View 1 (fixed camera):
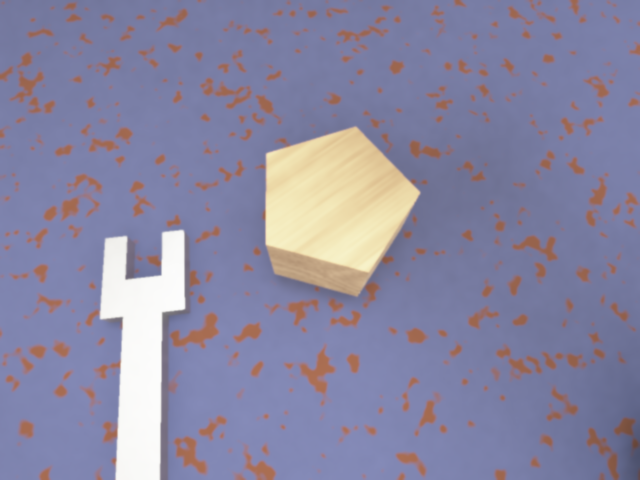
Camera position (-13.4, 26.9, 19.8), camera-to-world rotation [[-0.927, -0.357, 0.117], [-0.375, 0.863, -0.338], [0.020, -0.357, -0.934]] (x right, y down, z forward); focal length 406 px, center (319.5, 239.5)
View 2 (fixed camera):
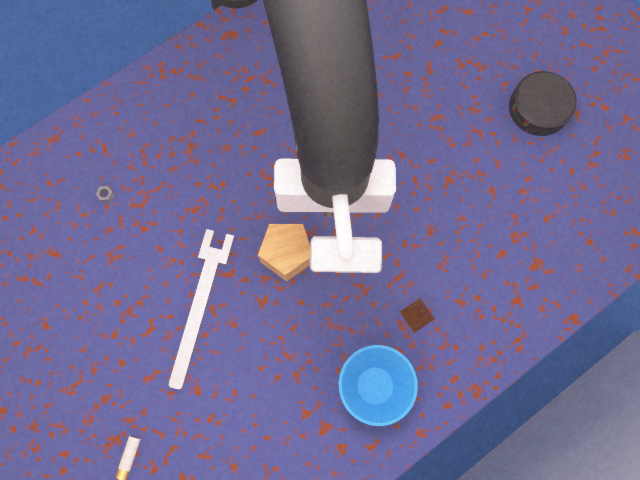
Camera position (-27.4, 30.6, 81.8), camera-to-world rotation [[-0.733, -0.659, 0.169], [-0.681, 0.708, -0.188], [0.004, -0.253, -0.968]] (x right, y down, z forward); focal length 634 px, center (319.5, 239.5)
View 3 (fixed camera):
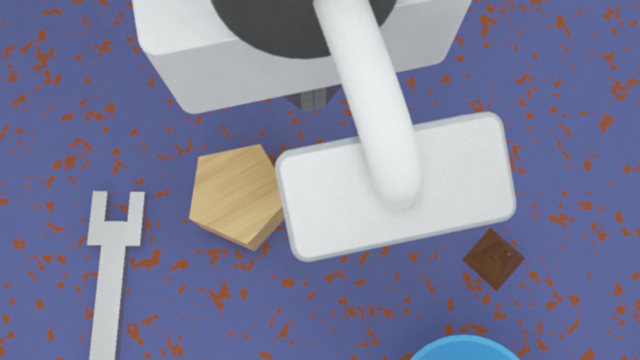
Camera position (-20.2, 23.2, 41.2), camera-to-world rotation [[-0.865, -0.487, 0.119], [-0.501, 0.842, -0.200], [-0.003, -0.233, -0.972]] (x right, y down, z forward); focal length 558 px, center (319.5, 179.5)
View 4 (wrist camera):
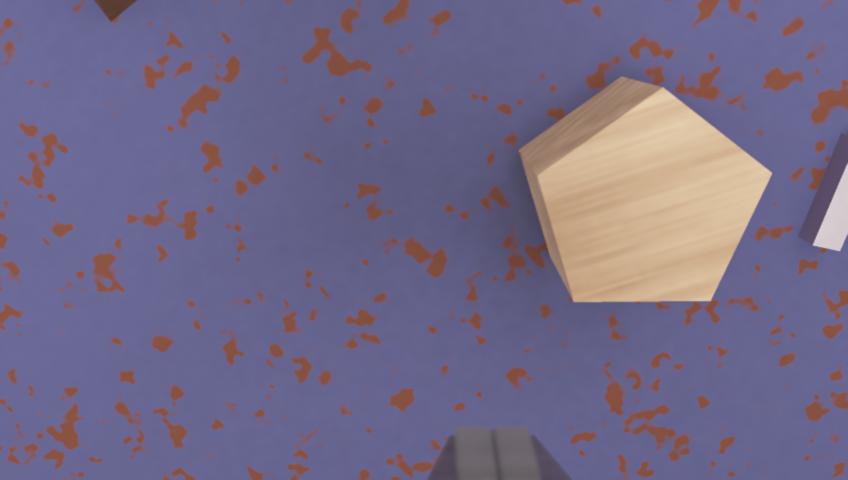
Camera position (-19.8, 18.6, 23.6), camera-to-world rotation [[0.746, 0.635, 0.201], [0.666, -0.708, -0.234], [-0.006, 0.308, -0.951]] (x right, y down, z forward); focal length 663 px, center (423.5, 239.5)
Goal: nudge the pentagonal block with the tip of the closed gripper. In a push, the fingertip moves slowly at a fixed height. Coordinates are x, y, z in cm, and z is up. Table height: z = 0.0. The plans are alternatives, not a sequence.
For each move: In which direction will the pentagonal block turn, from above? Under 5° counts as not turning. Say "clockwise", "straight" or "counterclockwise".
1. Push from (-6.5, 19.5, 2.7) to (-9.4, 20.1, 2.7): counterclockwise
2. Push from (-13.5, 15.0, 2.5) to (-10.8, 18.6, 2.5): counterclockwise
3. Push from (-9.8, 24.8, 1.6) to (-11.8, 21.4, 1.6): counterclockwise
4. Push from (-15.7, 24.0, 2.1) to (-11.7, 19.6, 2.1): straight
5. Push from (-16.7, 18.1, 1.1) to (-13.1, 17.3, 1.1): counterclockwise
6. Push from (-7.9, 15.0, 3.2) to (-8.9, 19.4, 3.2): counterclockwise
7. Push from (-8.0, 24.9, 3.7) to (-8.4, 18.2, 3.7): clockwise
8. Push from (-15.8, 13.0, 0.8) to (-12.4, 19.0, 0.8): clockwise
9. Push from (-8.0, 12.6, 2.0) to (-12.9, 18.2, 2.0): clockwise
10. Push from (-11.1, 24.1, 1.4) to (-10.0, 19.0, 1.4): clockwise
